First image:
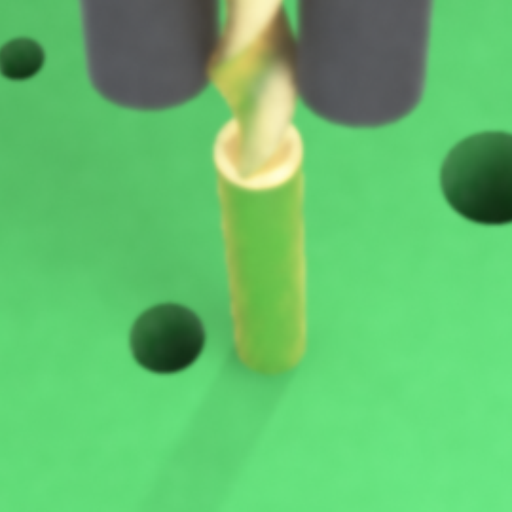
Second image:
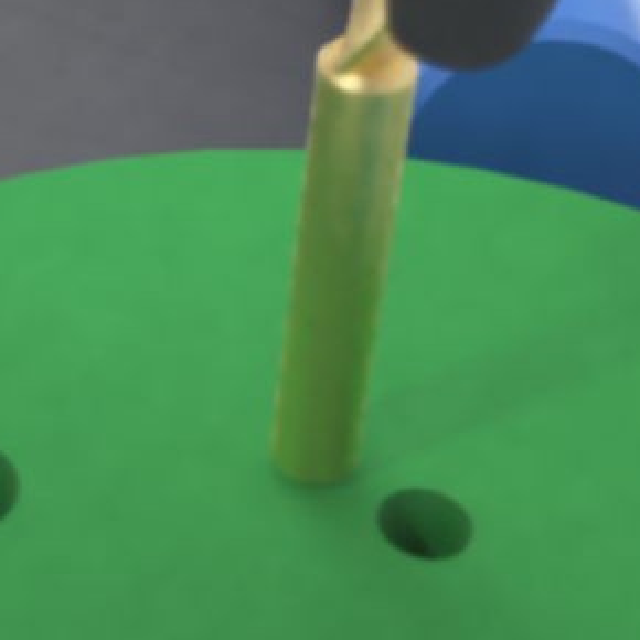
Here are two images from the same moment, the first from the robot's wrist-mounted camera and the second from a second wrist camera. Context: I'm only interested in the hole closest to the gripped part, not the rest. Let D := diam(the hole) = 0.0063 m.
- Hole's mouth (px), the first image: [166, 338]
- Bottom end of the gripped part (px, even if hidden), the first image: [271, 345]
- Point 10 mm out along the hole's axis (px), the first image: [149, 287]
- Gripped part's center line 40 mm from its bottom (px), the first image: [252, 68]
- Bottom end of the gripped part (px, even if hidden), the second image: [312, 458]
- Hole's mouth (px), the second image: [425, 523]
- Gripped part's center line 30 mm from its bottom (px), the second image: [366, 74]
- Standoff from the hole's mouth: 0.3 mm
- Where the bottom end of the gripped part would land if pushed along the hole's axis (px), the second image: [311, 462]
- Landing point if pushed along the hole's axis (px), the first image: [271, 347]
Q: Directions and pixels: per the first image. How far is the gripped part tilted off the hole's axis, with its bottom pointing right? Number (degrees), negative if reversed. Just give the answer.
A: -3
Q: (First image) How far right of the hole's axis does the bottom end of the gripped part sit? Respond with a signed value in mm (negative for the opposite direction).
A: 7.9
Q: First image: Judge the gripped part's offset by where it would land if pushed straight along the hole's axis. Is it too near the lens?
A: Yes
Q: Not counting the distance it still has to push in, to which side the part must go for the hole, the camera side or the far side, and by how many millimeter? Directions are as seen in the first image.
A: To the far side, 3.2 mm.
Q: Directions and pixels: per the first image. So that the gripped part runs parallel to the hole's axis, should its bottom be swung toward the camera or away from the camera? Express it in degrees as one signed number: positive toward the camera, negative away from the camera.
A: -1
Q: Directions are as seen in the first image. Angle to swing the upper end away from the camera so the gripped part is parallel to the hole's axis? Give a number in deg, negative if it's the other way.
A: -1
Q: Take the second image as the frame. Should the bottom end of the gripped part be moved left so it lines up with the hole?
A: No
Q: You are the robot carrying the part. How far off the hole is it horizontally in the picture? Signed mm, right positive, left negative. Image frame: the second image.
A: -8.0 mm
